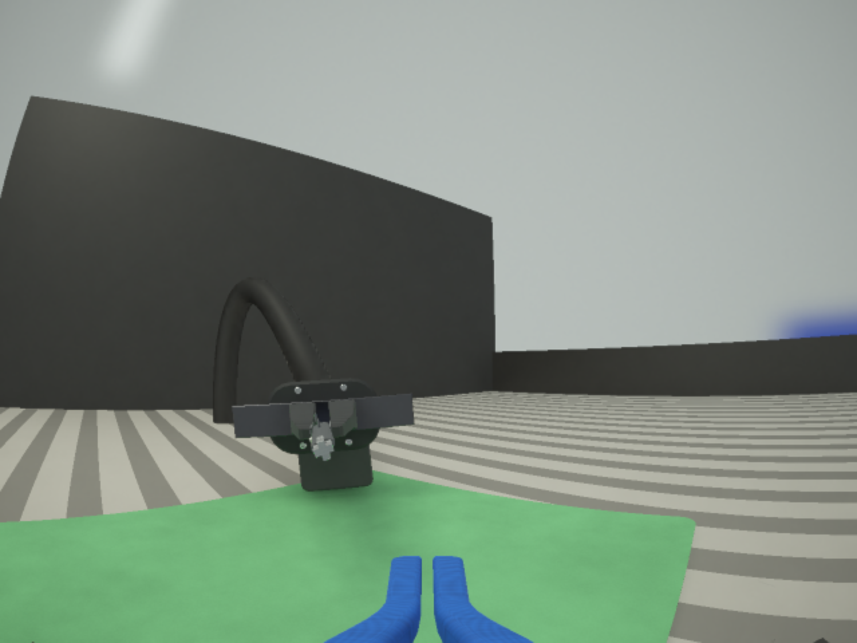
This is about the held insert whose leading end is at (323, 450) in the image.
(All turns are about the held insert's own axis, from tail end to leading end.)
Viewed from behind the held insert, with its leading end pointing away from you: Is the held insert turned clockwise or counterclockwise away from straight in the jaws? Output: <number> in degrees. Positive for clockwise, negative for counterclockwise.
16
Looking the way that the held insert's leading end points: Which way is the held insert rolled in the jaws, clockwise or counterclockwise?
Clockwise
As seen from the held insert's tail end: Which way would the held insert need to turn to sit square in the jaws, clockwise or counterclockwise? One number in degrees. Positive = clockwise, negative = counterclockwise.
-16
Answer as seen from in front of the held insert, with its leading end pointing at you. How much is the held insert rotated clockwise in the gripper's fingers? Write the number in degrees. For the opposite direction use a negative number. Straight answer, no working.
-16
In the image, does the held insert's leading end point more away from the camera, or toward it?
Toward
